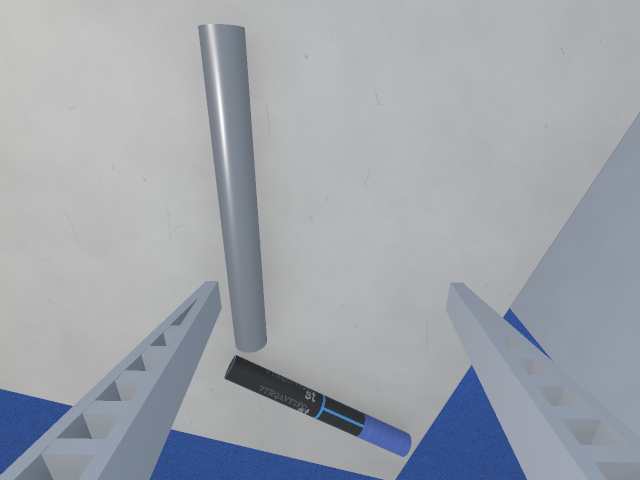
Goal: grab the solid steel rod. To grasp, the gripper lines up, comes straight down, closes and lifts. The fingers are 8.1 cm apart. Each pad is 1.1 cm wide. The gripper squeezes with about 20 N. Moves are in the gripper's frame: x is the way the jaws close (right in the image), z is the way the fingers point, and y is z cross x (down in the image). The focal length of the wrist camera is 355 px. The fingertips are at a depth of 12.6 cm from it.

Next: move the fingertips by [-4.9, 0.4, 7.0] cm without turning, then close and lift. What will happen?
It's held firmly, and lifts cleanly.
